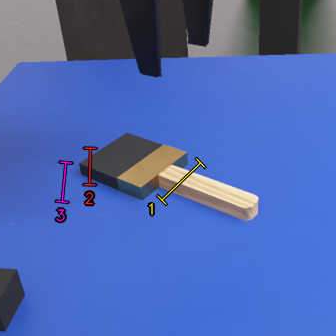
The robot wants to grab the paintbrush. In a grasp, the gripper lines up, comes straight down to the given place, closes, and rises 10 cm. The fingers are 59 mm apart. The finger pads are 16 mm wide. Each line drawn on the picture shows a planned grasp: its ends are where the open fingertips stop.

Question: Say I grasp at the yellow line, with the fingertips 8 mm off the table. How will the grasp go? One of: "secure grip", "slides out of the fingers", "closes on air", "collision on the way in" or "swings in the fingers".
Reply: secure grip
